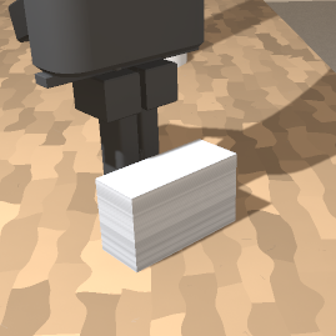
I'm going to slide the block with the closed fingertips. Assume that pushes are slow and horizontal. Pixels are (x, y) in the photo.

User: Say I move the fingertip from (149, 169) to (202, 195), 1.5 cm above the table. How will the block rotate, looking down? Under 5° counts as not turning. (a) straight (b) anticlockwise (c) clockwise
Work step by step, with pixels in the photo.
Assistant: In the photo, it goes mostly right.
The center of mass is at (170, 201). Projected to the push's height, it's at (170, 212).
The push's line passes above the center of mass.
Pushing right, above the center of mass, turns it clockwise.
Answer: c
